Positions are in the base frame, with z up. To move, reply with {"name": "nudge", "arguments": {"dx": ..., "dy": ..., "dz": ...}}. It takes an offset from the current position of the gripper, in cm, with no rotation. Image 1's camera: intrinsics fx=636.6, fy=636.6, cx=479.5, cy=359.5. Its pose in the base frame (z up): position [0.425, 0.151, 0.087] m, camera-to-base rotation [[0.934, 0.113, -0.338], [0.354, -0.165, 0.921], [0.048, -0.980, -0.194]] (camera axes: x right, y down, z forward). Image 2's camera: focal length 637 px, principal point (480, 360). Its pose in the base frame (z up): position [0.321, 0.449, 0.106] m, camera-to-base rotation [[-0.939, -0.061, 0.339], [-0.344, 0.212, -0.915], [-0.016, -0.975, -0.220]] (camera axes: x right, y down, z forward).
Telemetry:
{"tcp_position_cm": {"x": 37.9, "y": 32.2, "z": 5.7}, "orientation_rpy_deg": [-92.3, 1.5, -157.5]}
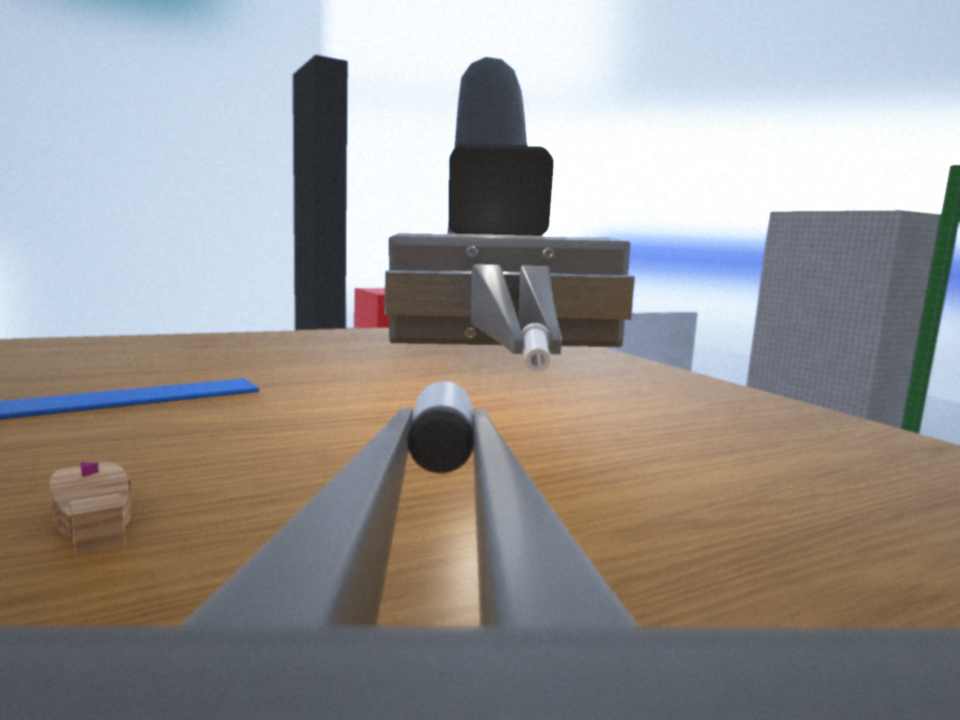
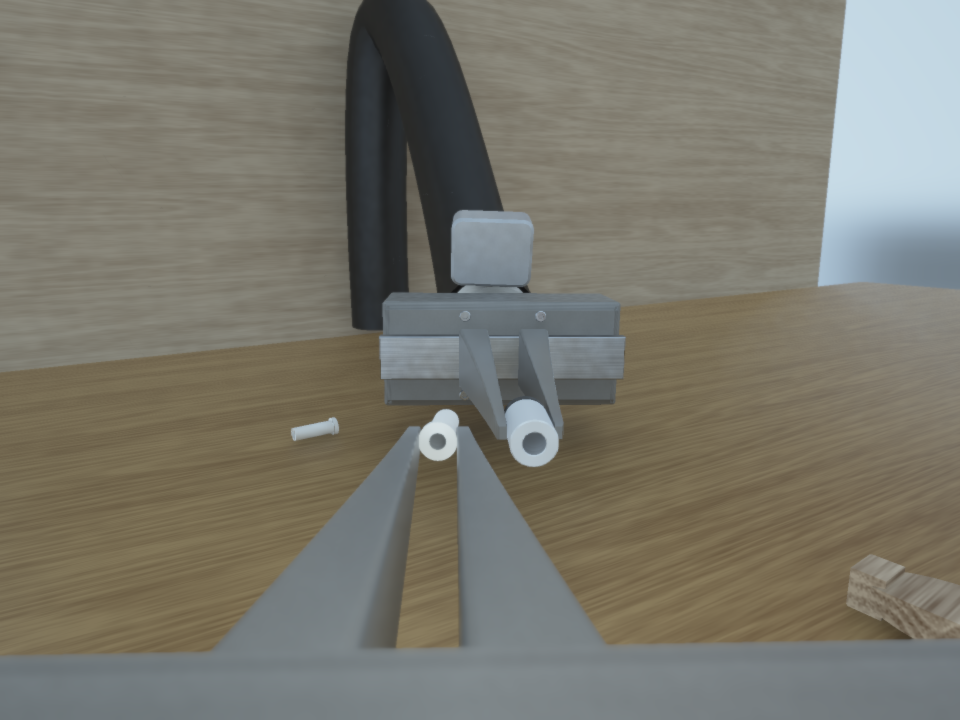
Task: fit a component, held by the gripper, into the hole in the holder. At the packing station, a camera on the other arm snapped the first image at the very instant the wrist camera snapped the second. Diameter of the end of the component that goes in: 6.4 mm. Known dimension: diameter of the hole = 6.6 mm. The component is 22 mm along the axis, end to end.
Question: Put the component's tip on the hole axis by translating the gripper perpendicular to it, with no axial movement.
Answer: {"name": "nudge", "arguments": {"dx": -2.2, "dy": -0.9, "dz": -1.1}}
